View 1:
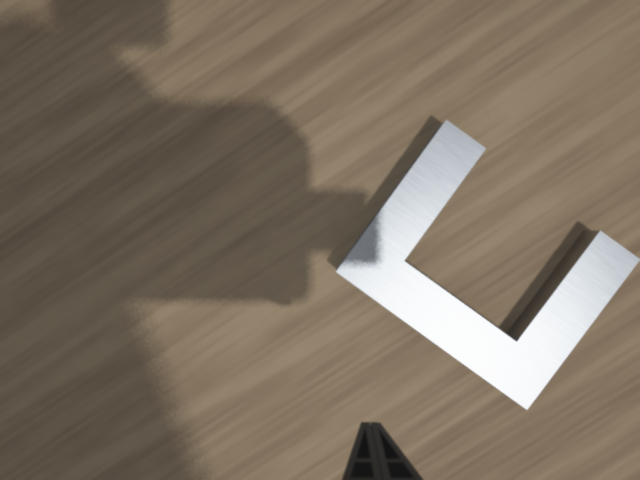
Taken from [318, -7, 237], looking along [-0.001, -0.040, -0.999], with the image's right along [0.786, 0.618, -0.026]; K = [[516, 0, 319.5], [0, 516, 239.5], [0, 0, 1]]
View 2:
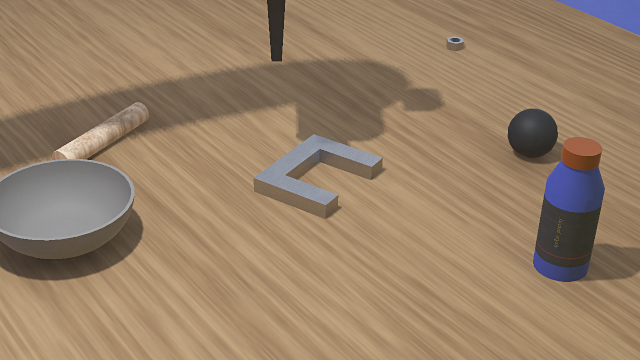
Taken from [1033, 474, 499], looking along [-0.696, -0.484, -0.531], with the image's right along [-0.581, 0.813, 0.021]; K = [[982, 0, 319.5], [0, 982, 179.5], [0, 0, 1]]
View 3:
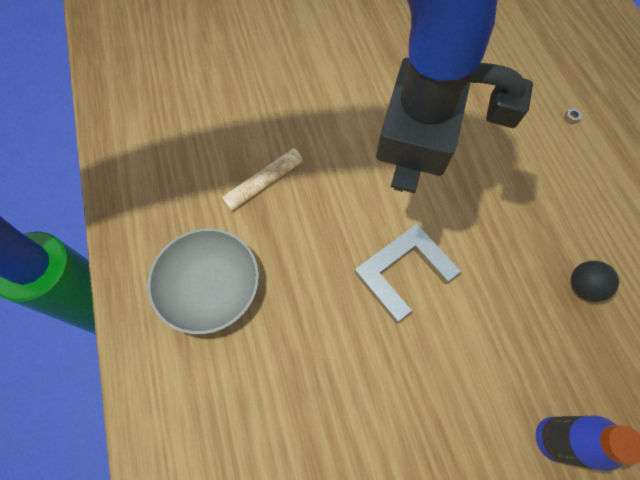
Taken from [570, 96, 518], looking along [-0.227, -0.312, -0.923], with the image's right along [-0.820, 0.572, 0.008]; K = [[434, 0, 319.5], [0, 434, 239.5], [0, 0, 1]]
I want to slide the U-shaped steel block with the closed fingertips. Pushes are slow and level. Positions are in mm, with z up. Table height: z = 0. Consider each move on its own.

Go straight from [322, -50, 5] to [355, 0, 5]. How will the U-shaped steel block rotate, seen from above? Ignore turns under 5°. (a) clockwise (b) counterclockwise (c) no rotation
a

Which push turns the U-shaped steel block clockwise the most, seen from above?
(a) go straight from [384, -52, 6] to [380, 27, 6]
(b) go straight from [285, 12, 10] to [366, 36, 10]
(b)

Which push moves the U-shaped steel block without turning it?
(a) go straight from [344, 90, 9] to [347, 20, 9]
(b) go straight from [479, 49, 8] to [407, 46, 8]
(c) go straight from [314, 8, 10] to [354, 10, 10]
(c)
